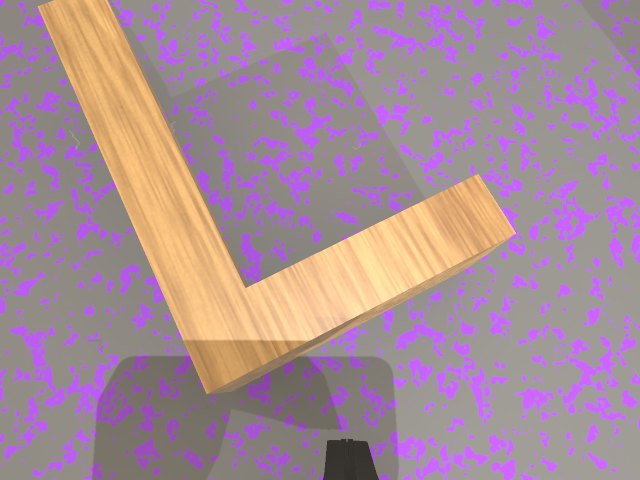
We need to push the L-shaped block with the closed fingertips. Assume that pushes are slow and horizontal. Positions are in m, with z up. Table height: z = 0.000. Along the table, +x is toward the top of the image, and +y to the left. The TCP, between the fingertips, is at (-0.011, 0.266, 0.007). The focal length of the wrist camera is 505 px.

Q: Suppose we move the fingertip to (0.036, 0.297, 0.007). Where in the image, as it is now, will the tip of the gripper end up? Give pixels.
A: (227, 258)

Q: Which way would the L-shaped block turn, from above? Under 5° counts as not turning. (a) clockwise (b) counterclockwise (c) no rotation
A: a
